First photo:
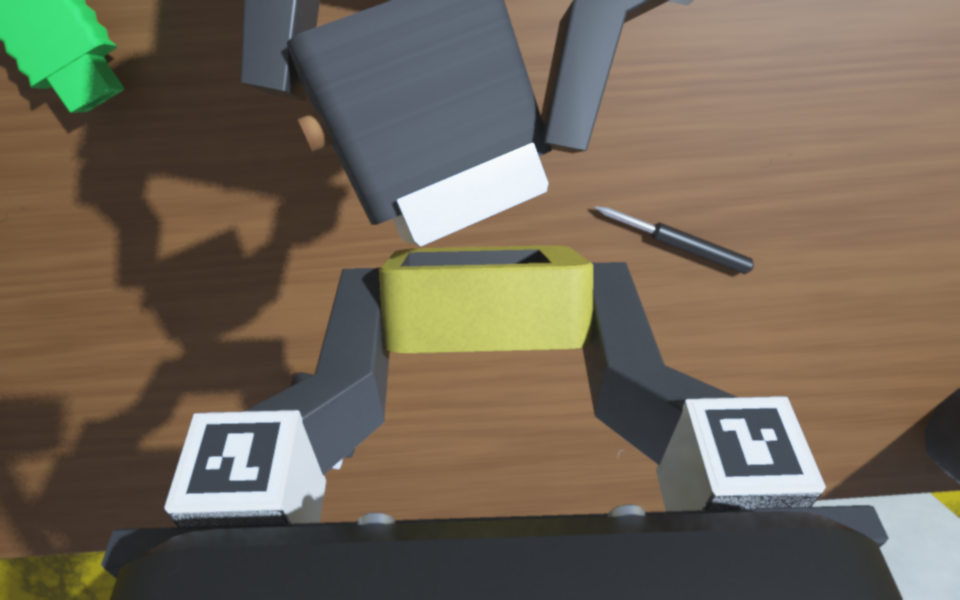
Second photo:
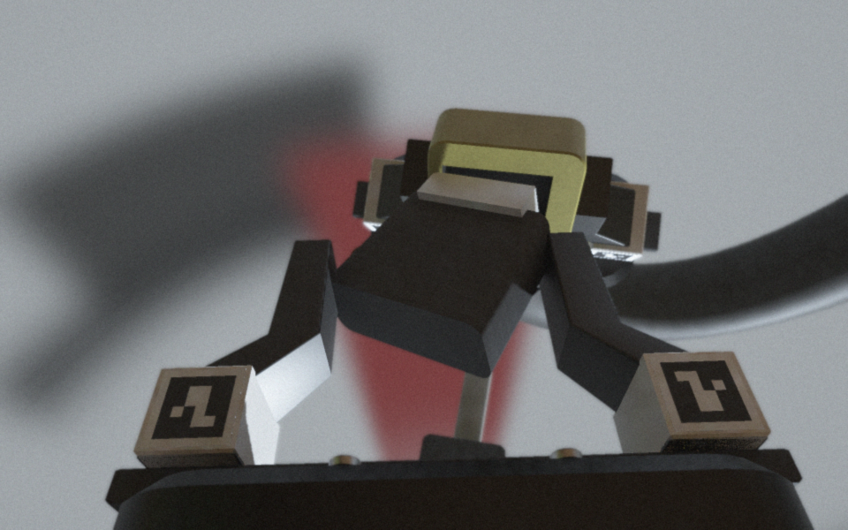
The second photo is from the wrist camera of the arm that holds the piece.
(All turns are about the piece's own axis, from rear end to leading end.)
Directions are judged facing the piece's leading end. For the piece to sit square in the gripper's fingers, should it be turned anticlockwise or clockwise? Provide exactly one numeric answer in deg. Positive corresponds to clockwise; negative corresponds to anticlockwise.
-14

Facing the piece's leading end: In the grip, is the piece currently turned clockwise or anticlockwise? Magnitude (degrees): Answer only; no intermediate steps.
clockwise, 14°

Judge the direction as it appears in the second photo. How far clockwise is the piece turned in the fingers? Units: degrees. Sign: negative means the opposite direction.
-14

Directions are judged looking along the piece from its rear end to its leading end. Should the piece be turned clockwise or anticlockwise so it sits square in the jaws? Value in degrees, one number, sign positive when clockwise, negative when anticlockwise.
14
